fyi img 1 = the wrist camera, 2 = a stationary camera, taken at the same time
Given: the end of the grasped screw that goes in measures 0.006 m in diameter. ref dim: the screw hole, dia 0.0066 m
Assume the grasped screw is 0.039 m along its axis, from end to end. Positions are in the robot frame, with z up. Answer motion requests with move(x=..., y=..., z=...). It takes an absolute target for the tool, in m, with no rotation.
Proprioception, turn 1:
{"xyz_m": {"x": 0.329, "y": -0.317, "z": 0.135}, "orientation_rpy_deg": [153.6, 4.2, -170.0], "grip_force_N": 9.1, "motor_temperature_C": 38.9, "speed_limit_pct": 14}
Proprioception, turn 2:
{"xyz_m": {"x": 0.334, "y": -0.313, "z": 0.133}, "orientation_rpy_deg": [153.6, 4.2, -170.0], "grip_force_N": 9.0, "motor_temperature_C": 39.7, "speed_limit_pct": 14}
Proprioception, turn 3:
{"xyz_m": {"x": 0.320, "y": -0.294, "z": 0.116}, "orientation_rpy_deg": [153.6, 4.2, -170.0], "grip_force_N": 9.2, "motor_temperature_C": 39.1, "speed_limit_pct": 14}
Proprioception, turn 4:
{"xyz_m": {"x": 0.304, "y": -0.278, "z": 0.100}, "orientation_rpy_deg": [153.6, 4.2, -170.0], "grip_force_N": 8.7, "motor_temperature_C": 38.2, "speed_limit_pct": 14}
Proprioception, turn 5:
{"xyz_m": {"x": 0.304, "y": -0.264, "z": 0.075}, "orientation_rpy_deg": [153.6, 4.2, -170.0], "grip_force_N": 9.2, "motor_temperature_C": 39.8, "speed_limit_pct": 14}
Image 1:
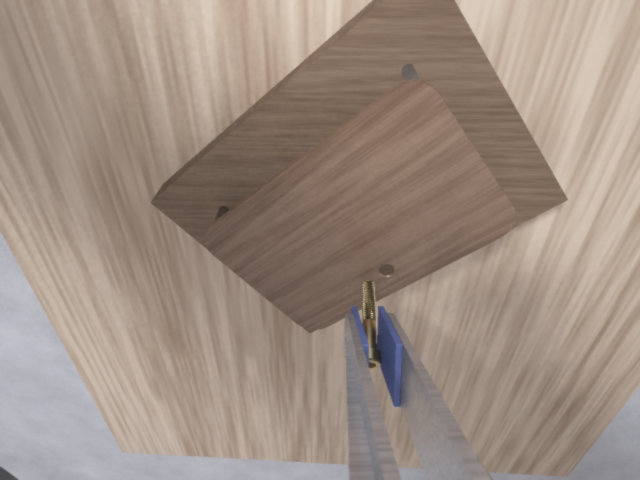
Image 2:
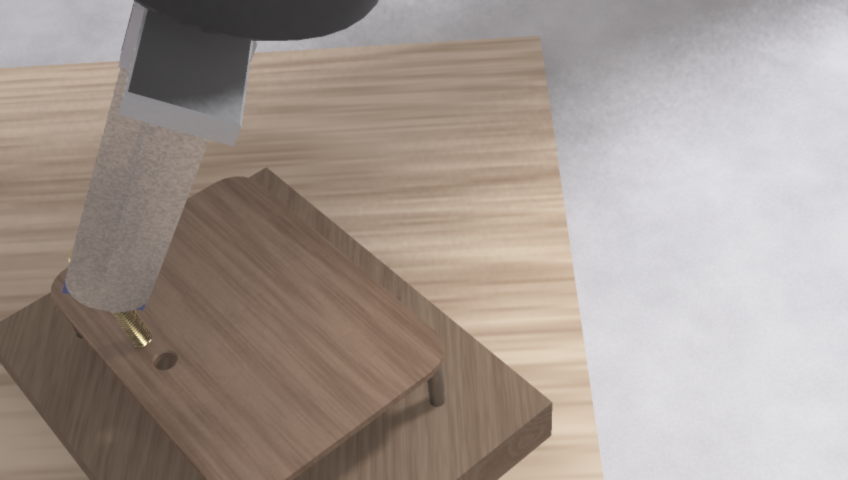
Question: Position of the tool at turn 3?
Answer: {"x": 0.320, "y": -0.294, "z": 0.116}
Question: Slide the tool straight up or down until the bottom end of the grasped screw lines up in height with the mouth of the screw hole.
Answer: move(x=0.304, y=-0.264, z=0.074)
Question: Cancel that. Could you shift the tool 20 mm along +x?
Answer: move(x=0.324, y=-0.264, z=0.075)
